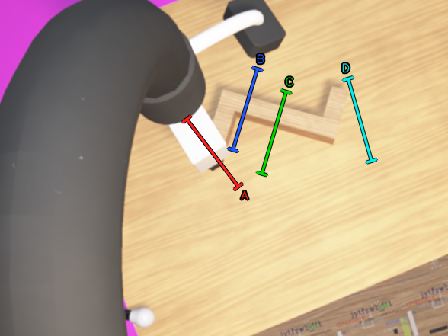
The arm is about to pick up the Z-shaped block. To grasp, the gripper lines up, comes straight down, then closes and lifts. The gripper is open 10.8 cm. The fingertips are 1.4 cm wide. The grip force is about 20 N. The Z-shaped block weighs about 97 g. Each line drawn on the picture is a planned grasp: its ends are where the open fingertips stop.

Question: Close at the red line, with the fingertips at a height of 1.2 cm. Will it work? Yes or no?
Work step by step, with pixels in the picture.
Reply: Open fingertips: (186, 119) and (238, 186)
Way in: clear.
The fingers overlap it by 2.1 cm from their tips.
They only catch its edge, so the first finger pushes it aside.
Answer: No
